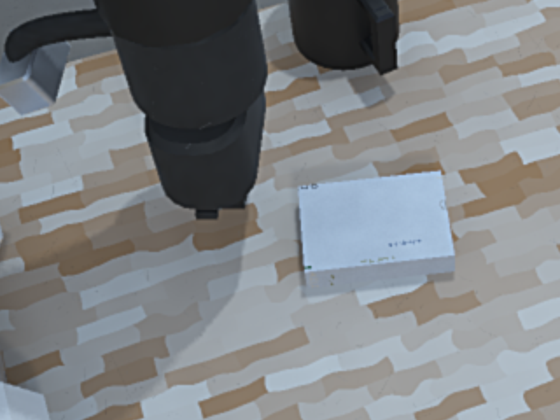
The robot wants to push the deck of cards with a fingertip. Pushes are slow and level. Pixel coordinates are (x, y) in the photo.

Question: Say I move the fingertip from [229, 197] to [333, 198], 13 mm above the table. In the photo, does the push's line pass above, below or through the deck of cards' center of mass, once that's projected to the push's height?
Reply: Above it

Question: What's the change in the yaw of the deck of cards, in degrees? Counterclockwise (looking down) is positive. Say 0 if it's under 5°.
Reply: -15
